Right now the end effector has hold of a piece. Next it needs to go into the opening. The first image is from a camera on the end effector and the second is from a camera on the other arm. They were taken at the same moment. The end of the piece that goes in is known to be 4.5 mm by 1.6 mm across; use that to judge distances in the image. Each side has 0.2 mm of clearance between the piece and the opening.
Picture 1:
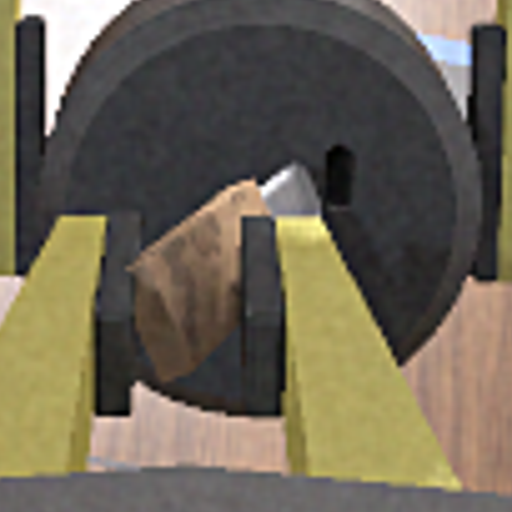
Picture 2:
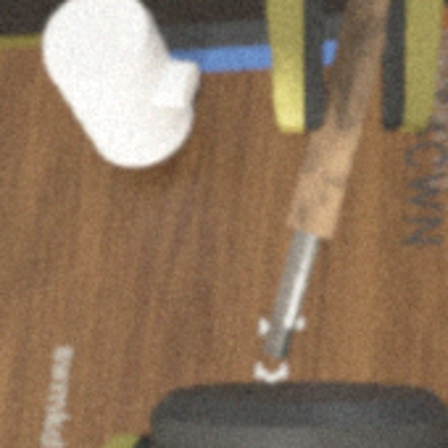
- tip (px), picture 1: [304, 190]
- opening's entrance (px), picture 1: [339, 177]
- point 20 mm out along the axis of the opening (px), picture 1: [357, 253]
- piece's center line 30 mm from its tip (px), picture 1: [195, 285]
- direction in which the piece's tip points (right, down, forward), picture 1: [0.25, -0.21, 0.94]
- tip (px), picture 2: [274, 355]
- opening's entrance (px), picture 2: [248, 393]
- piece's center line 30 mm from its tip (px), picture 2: [349, 81]
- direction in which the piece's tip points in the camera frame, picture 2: [-0.27, 0.95, 0.18]
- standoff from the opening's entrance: 4 mm
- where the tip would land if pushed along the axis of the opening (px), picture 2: [274, 393]
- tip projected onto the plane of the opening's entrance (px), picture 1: [302, 176]

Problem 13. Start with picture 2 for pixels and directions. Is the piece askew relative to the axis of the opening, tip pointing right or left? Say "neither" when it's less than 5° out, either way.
left

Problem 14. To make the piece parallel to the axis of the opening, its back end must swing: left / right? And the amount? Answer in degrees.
left, 15°

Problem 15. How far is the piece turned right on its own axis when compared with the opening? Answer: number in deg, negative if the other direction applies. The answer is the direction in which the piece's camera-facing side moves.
26

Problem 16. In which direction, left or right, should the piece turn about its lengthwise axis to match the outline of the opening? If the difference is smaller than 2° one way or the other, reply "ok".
left

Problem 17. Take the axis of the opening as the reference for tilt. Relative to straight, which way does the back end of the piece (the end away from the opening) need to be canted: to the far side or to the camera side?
Far side

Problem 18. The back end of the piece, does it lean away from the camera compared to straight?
No

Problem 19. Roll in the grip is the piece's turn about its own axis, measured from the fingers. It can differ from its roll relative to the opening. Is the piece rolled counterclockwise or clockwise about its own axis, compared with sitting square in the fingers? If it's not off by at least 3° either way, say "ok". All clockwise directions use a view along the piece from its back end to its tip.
counterclockwise

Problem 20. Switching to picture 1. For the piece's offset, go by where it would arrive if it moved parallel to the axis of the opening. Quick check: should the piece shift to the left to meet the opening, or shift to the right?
It should shift to the right.
